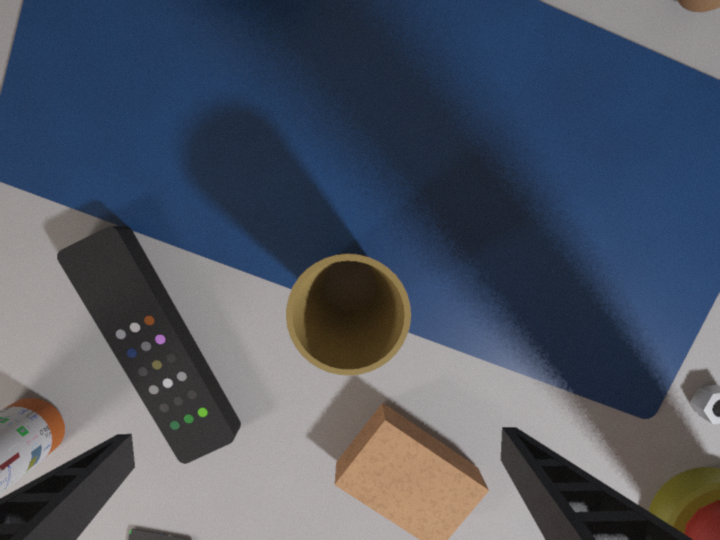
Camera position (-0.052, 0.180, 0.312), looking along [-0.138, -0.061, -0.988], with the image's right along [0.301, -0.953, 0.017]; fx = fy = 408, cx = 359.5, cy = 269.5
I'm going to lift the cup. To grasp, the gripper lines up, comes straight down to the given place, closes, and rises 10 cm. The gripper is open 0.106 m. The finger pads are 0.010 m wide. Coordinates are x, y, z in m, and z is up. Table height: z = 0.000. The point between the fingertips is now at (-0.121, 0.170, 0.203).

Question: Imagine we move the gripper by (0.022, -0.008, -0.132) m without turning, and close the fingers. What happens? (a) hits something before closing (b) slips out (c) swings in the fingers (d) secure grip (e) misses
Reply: d

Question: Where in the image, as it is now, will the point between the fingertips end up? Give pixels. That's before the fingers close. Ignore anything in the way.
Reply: (360, 292)
